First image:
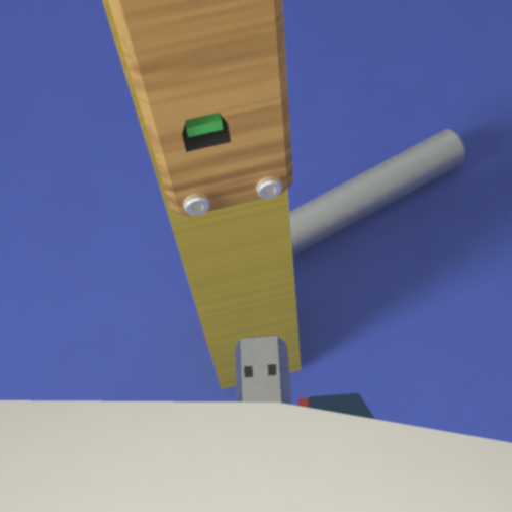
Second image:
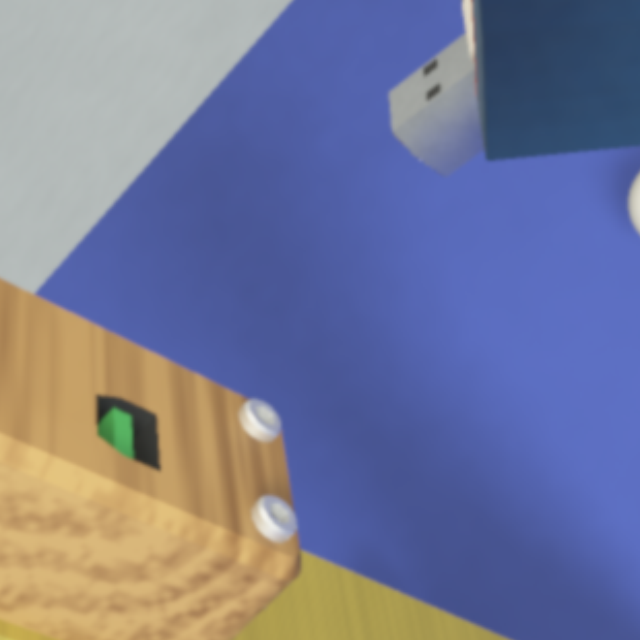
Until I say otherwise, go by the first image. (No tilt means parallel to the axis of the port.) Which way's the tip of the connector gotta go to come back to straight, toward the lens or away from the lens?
Away
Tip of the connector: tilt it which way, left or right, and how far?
11° to the left
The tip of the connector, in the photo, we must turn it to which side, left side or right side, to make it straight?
left
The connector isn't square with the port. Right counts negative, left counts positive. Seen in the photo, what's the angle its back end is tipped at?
11°
